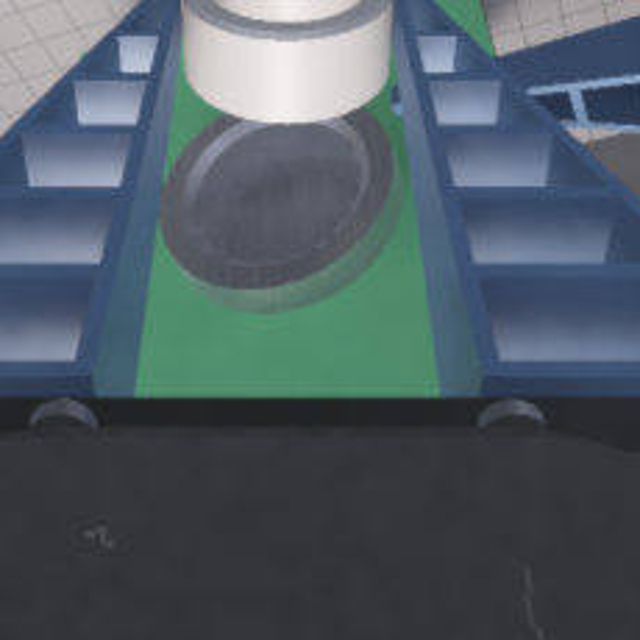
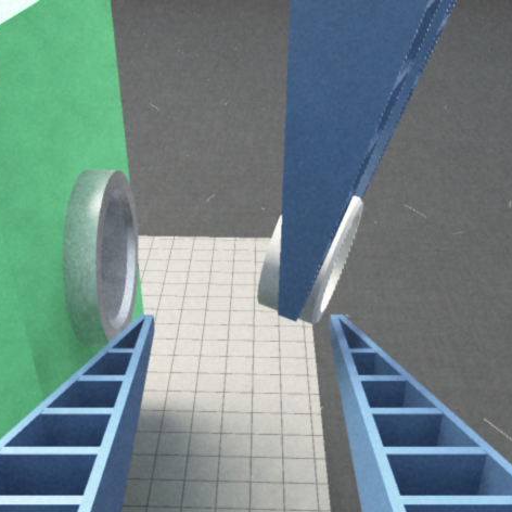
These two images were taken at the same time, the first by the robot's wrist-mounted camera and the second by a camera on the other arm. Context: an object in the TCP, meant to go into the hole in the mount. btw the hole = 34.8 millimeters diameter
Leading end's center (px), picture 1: [287, 61]
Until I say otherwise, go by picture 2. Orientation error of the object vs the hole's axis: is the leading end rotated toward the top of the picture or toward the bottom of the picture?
Up
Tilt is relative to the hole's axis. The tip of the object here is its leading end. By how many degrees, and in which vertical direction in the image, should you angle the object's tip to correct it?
18° down
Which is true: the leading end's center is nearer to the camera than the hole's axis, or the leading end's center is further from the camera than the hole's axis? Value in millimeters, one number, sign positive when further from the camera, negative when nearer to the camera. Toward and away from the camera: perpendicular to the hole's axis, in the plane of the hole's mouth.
-22.2
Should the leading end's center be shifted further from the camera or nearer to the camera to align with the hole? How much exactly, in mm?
22.2 mm further
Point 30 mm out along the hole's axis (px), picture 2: [226, 263]
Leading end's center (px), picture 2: [283, 243]
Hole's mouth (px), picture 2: [119, 259]
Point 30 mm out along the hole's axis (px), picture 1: [221, 79]
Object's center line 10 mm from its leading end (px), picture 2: [321, 257]
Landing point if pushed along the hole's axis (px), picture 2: [98, 236]
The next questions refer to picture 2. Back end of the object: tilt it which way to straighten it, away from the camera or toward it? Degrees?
Away from the camera, 11°
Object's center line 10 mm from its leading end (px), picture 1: [287, 5]
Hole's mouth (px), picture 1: [273, 181]
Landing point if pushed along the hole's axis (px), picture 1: [361, 230]
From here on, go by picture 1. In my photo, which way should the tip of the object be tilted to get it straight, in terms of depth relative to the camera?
Away from the camera
